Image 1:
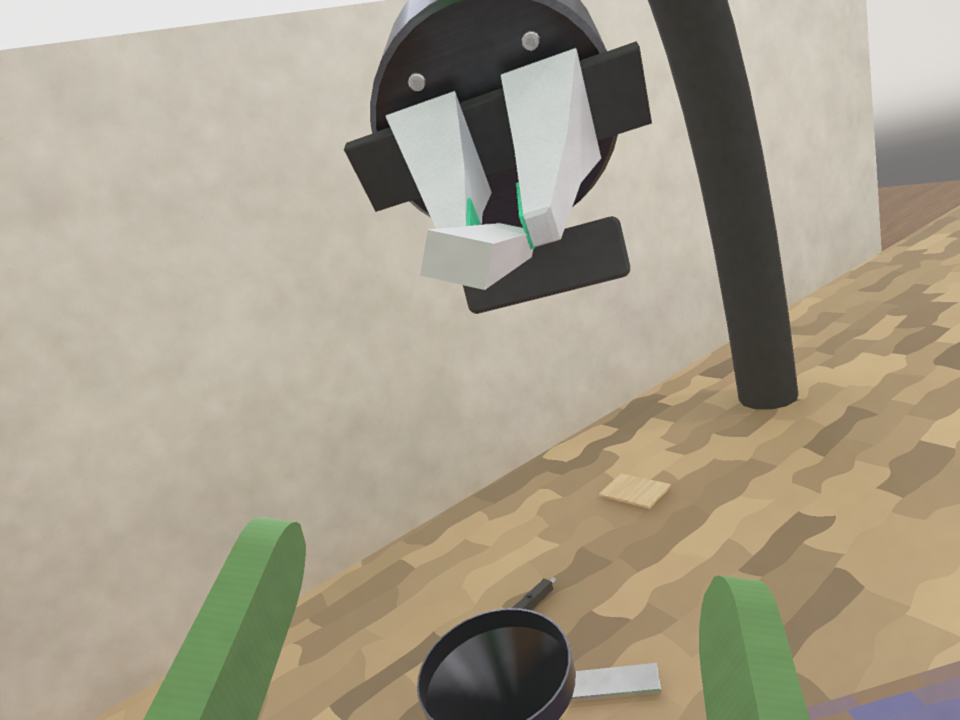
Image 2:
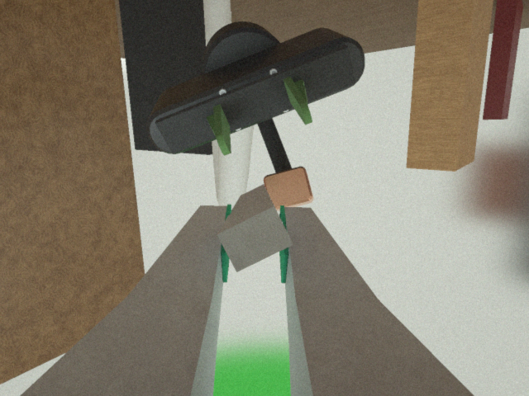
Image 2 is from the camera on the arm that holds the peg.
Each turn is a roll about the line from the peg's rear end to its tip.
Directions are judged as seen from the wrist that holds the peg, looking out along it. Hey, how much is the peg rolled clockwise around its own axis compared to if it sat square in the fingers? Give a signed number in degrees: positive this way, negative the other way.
-28
